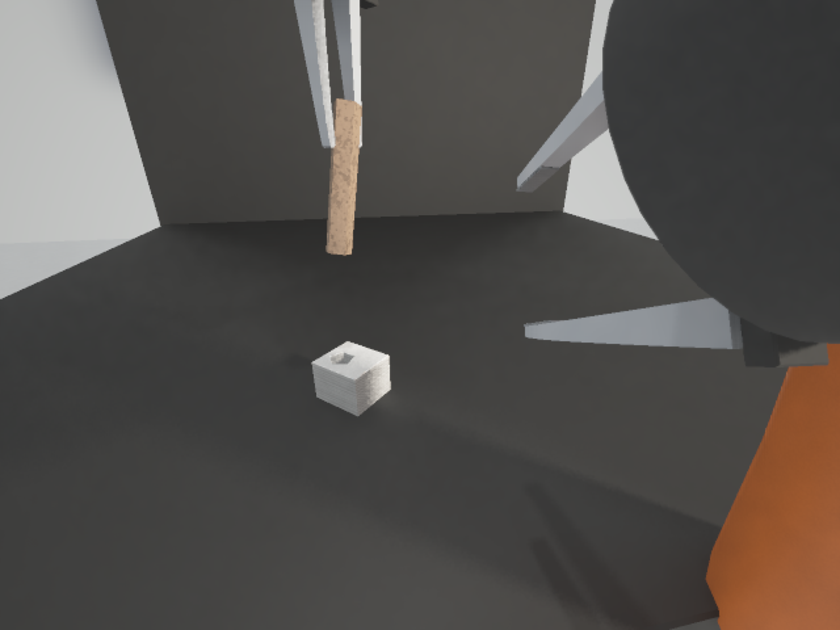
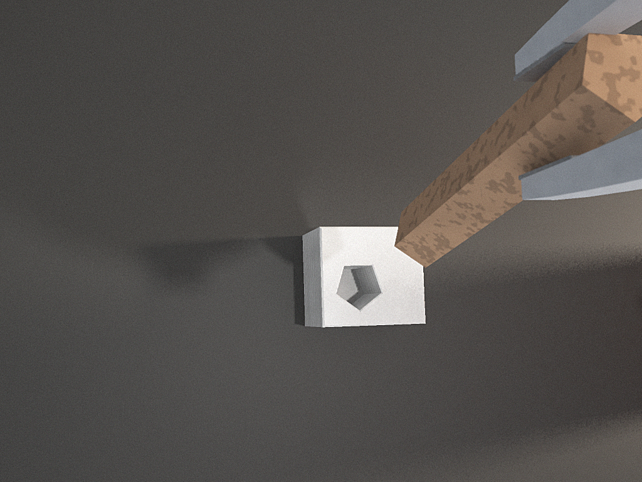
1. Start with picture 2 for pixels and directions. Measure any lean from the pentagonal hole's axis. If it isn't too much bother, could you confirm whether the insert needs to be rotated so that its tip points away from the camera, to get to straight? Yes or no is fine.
Yes
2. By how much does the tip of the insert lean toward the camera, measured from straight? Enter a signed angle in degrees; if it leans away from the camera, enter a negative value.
3°
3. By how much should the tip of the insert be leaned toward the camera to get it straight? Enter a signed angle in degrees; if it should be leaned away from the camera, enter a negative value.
-3°
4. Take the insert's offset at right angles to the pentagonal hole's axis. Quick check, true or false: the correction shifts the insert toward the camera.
False
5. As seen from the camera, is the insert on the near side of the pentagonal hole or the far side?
near
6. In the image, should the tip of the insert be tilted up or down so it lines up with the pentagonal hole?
up
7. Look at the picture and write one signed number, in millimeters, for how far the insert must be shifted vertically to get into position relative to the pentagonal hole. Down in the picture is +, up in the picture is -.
+13 mm
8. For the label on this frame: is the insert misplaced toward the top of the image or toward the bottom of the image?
Top
